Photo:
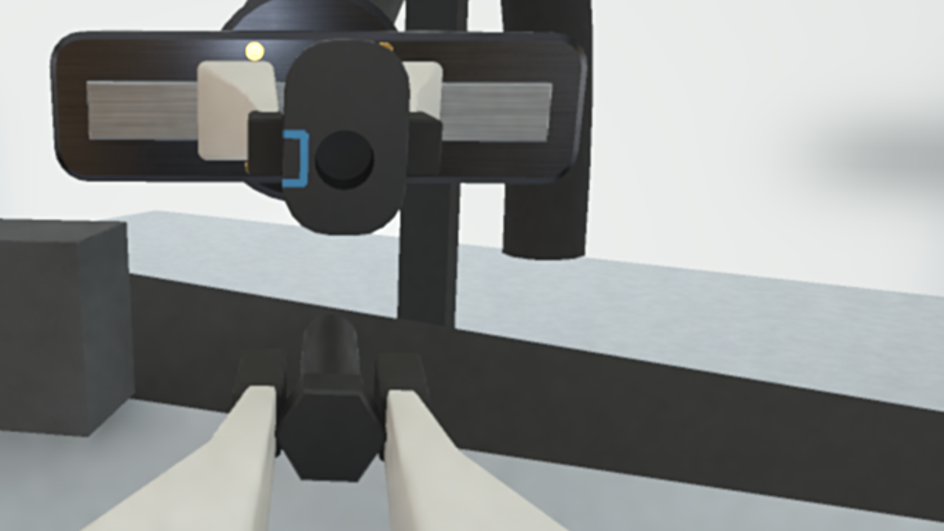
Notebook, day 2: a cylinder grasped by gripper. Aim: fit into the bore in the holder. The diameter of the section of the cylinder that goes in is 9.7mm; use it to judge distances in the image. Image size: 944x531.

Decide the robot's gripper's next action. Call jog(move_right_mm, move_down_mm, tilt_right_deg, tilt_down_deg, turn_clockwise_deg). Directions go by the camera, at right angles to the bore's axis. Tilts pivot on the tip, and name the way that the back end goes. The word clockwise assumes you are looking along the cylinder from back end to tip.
jog(1.8, -31.5, 0, 0, 0)
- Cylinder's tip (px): (330,340)
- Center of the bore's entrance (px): (344,160)
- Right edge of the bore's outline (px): (374,160)
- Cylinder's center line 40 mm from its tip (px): (330,430)
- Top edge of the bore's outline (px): (345,130)
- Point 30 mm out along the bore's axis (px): (347,188)
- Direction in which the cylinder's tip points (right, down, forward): [0.08, -0.29, 0.95]

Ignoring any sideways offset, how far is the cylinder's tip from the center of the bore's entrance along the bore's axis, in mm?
Hard to tell from nearly end-on: roughly 0 to 11 mm. A side view would settle it.
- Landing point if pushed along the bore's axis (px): (330,330)
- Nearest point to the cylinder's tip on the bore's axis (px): (345,165)
